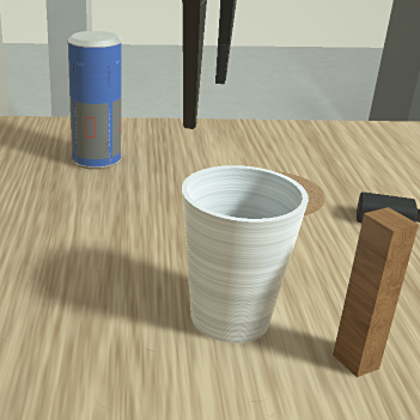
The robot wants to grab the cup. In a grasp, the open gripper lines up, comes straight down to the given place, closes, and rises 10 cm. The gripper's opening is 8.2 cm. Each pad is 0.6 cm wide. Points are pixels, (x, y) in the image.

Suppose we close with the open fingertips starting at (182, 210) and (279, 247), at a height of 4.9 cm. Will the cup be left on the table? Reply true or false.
true
